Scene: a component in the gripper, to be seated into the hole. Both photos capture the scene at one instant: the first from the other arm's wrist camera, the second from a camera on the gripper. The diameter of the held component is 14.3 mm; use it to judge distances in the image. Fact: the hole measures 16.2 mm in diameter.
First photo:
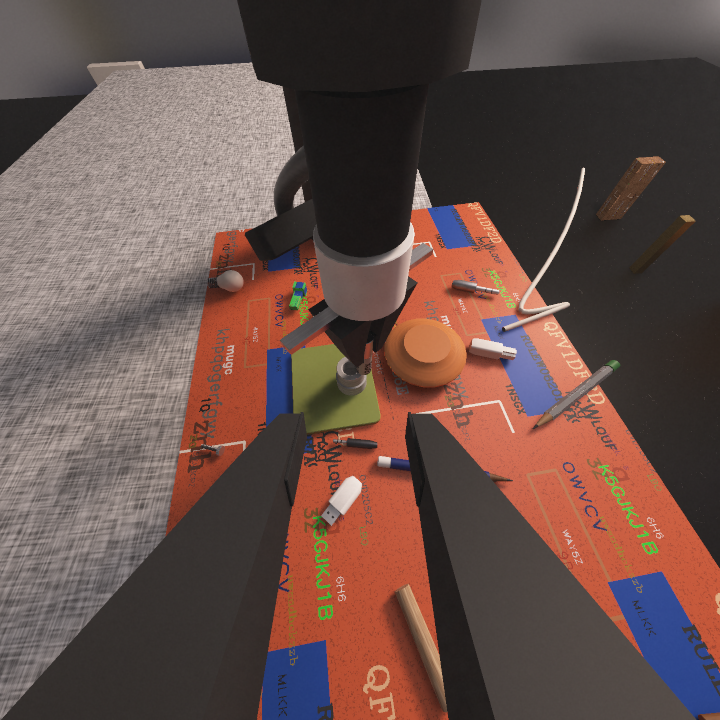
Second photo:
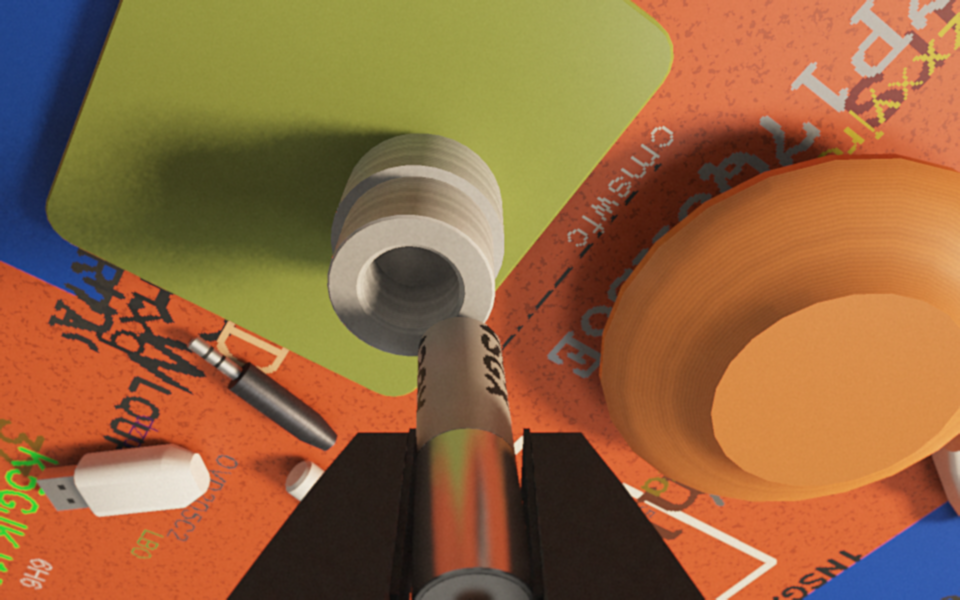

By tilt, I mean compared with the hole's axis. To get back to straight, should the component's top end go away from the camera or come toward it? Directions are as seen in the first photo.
Toward
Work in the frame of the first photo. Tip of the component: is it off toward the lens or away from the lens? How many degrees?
Toward the lens, 3°
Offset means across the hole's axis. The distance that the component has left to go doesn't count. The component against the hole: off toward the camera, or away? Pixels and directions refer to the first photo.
toward the camera
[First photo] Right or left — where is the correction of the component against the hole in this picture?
Left
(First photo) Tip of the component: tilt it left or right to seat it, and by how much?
Right by 2°
